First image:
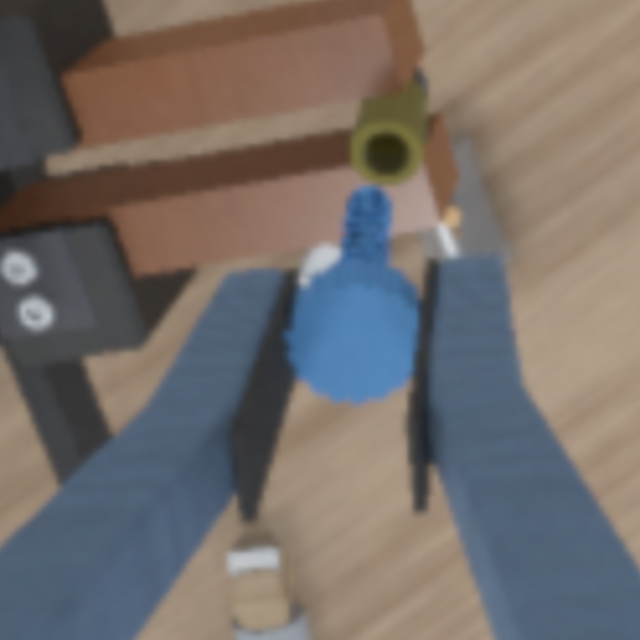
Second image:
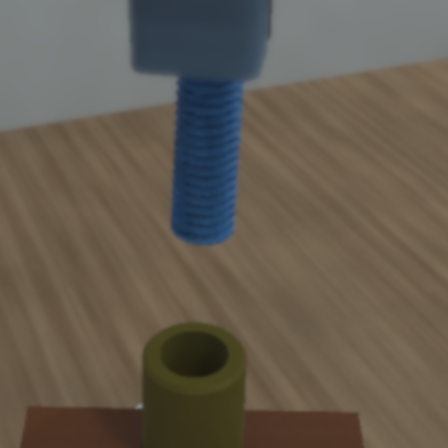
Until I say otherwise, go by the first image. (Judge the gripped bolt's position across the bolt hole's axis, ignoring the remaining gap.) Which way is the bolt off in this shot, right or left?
It's off to the left.
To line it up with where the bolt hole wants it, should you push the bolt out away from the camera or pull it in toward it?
Pull in
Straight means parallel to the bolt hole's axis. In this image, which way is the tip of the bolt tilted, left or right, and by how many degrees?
Left, 2.3 degrees
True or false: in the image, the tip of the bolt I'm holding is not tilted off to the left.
False
